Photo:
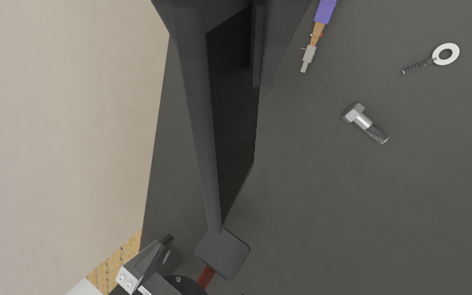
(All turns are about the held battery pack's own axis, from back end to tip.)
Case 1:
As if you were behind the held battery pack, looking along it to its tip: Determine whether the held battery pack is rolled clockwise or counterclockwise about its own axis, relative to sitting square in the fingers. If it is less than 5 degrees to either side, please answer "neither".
Clockwise

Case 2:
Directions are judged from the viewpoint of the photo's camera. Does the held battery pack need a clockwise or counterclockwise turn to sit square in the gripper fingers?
Counterclockwise

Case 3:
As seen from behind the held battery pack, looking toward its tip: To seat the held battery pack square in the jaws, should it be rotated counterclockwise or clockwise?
Counterclockwise
